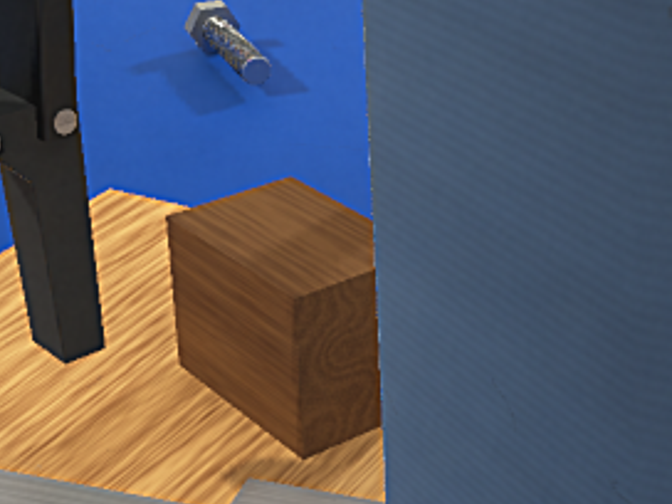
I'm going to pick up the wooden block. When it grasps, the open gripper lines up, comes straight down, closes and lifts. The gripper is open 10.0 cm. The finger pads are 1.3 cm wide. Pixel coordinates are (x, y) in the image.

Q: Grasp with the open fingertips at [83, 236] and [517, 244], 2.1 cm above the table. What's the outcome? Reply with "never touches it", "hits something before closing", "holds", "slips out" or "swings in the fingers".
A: slips out
